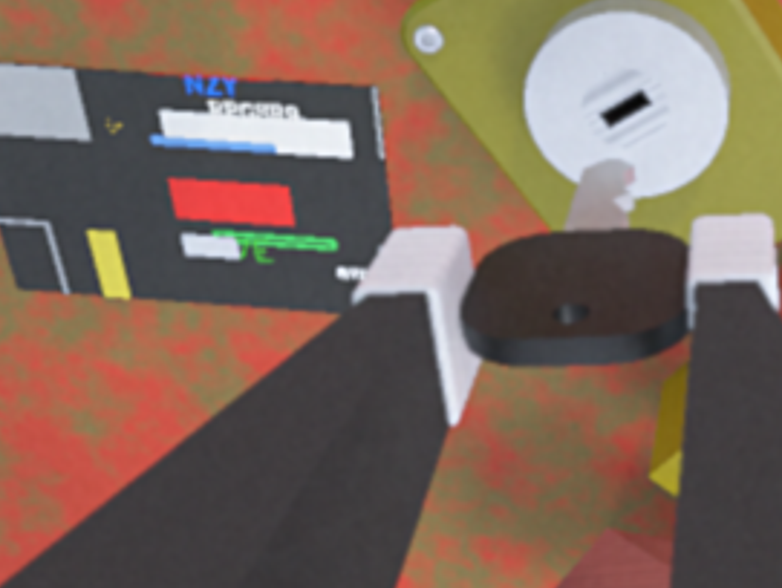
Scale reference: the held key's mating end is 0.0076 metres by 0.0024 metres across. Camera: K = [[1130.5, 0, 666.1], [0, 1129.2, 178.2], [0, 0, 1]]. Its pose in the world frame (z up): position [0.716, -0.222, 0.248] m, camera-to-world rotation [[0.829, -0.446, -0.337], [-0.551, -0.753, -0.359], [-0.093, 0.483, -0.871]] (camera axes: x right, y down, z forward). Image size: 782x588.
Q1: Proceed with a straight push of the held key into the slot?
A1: Not yet. Swing the held key's tail end 6° away from the viewer, pivoting on its tip. Twist it 29° anticlockwise, as seen from its tail end. Shift the held key 1 mm to the left and 1 mm toward the viewer. Then slide it straight in.
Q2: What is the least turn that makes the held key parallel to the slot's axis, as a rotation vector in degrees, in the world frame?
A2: [4, -5, 0]
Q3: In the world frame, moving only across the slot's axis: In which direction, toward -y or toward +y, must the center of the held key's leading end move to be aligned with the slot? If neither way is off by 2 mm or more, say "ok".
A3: ok
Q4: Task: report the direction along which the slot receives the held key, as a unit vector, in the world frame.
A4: [0.00, 0.00, -1.00]
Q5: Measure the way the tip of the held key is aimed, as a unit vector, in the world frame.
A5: [-0.09, -0.06, -0.99]
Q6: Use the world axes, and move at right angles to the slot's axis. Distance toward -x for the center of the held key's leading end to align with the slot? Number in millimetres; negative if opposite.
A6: 0
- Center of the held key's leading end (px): (613, 166)
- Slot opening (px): (625, 108)
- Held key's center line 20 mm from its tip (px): (597, 228)
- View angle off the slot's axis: 27°
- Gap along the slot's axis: 18 mm
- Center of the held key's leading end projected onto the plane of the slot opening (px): (628, 113)
